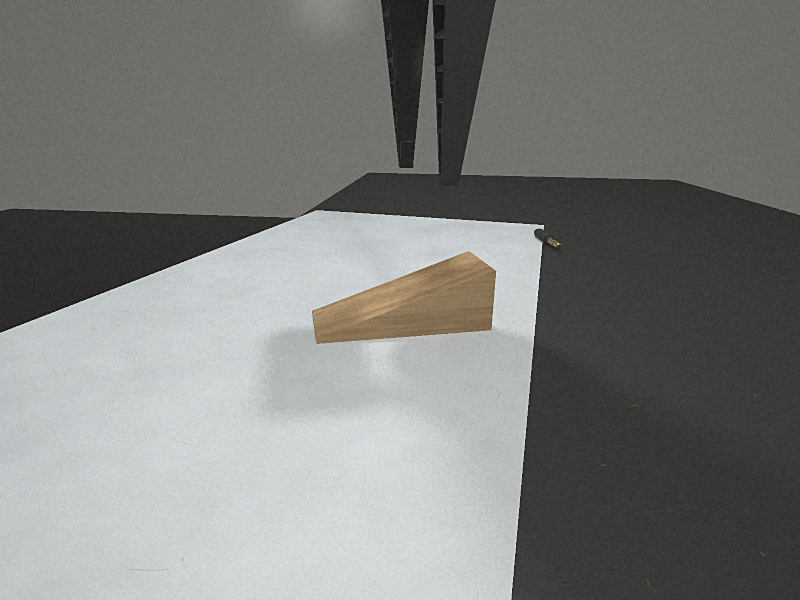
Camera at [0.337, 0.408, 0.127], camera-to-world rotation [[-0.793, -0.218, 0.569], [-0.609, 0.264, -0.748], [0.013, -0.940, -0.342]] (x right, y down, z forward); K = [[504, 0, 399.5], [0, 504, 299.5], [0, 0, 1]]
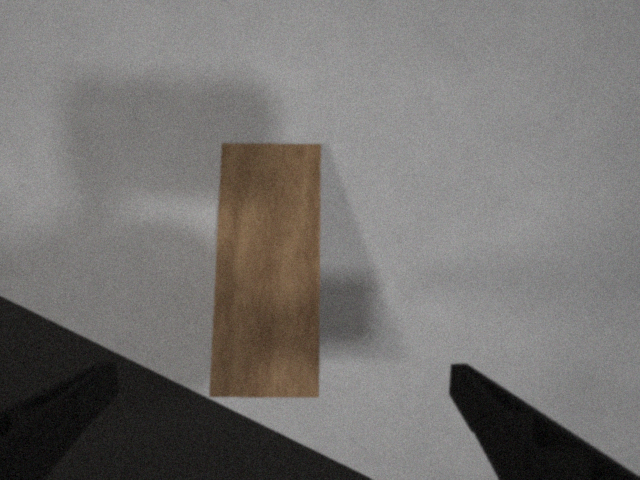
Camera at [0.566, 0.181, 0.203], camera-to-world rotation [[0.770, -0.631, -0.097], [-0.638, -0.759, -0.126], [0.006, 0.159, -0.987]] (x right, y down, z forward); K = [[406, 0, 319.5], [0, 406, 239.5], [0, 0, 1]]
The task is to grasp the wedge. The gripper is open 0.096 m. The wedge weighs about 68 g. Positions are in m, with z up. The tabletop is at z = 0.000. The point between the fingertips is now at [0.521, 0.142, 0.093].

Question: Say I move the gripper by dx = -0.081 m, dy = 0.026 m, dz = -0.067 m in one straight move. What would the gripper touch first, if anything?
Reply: The wedge

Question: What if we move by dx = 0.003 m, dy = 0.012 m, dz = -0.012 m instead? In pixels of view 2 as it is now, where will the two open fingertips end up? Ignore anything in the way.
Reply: [116, 324] and [423, 326]

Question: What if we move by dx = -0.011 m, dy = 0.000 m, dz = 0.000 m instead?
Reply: [91, 399] and [419, 401]

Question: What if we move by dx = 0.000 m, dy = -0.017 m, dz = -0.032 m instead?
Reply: [192, 367] and [448, 368]

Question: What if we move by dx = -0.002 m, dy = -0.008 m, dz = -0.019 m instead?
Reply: [156, 369] and [438, 370]

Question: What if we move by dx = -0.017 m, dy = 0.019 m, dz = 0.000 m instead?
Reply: [29, 366] and [363, 367]

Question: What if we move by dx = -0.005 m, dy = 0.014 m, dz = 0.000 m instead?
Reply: [71, 352] and [406, 354]
